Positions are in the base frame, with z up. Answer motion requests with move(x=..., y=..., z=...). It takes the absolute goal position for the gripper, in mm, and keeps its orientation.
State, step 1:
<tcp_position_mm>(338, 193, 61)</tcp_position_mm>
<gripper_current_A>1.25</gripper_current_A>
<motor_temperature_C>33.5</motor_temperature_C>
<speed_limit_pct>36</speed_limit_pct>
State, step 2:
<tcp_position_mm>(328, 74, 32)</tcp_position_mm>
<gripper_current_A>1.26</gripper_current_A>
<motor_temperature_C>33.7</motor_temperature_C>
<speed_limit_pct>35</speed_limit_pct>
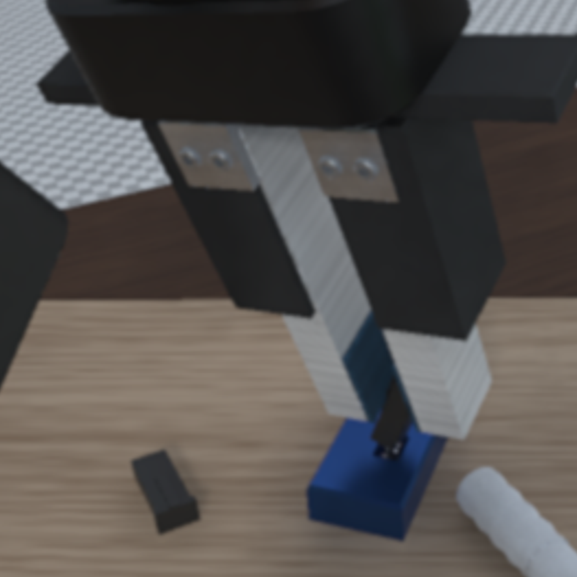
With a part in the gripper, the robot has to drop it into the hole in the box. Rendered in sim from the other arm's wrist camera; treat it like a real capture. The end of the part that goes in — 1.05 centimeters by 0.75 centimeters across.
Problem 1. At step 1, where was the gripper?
(338, 193, 61)
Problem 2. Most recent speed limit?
35%
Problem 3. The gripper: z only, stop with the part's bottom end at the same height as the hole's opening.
move(x=328, y=74, z=27)
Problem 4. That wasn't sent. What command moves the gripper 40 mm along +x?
move(x=368, y=74, z=32)
